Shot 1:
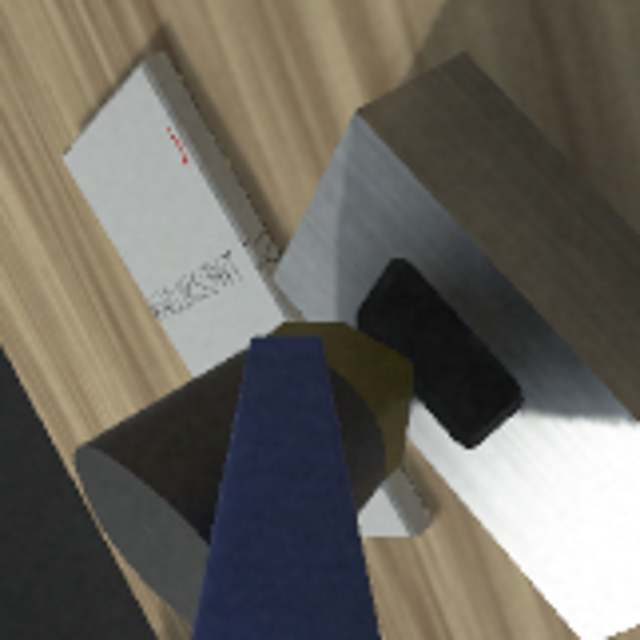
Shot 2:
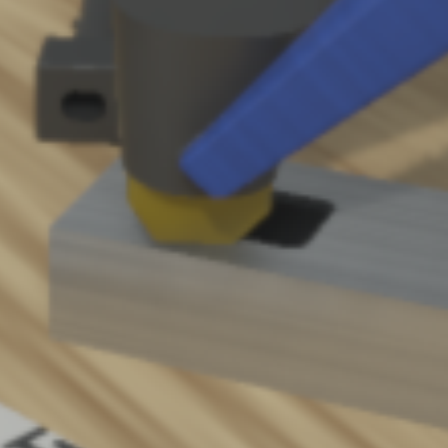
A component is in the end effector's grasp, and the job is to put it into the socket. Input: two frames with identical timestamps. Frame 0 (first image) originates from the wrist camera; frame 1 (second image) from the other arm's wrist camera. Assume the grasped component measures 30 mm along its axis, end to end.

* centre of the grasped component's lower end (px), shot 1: (376,364)
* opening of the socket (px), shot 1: (434,356)
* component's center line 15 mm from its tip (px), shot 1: (275,452)
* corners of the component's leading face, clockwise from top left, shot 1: (340,319), (413,362), (412,408), (342,365)
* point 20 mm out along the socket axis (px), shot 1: (282,469)
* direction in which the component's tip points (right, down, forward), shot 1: [0.68, -0.59, 0.43]
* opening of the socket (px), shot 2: (247,211)
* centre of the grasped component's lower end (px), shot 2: (192,227)
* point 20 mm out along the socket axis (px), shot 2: (252,53)
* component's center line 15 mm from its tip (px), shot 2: (202,111)
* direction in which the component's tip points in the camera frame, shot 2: [-0.04, 0.90, 0.44]
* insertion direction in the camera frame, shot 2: [0.01, 0.93, 0.37]
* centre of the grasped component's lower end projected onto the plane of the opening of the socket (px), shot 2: (192,232)
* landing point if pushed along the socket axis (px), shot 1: (380,361)
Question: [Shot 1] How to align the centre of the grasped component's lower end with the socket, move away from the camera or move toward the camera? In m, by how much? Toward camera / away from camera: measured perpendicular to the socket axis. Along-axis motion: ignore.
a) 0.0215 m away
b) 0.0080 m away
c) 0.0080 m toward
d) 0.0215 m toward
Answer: c
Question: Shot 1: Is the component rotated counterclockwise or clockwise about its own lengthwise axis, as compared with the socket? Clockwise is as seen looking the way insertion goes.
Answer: counterclockwise
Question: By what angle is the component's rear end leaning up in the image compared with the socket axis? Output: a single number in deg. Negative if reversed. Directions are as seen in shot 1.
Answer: -5
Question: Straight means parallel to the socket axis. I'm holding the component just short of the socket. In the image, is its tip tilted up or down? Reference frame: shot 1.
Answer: Up
